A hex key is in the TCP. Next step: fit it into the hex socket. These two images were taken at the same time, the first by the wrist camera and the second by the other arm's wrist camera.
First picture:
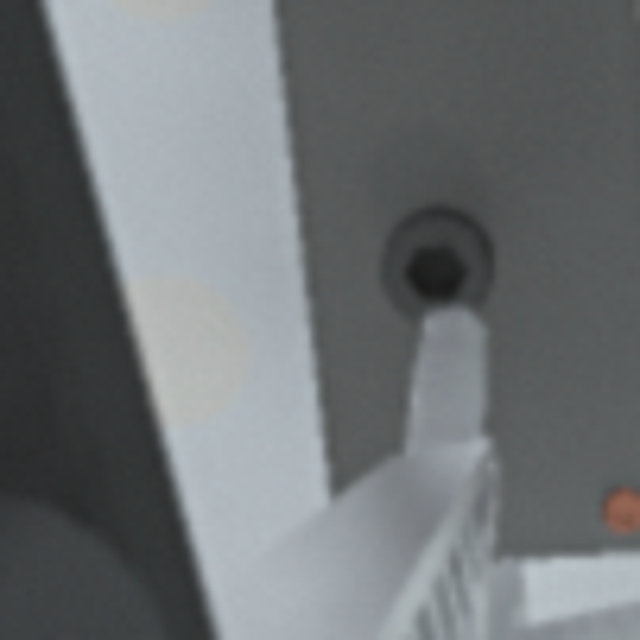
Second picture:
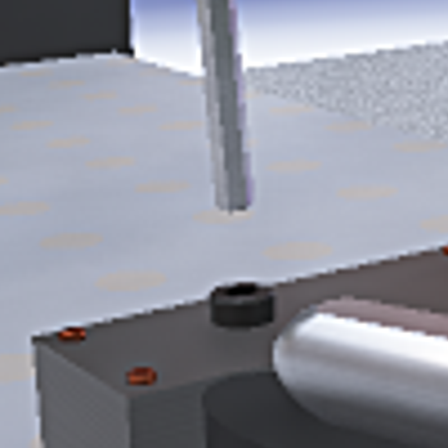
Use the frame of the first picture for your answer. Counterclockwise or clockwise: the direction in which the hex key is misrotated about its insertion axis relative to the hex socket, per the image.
counterclockwise
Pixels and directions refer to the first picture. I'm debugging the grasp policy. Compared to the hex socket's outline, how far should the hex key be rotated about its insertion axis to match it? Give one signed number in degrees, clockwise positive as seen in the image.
10°
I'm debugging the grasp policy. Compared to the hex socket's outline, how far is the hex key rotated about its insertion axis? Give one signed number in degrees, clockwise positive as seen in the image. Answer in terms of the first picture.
-10°
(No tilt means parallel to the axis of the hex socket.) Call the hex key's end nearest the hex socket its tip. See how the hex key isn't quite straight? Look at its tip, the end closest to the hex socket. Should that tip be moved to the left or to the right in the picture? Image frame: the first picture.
Right
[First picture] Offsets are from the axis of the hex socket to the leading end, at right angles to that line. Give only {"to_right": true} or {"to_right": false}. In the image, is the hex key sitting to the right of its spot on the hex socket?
{"to_right": true}
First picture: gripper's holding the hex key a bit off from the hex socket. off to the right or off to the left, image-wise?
to the right
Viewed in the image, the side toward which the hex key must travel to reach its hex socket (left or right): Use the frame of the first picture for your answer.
Left
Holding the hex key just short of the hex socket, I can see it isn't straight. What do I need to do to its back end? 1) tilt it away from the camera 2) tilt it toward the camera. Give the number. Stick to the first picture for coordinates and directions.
2
